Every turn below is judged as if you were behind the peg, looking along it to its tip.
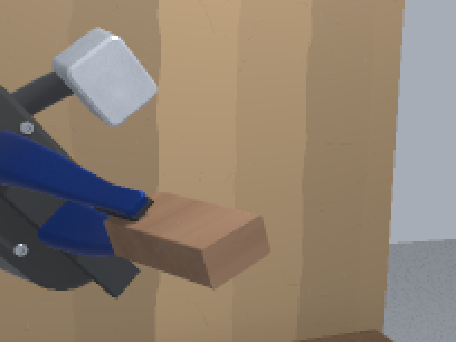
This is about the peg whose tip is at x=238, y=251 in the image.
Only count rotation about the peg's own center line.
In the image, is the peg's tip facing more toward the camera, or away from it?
Toward
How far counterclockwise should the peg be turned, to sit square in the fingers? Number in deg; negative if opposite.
-23
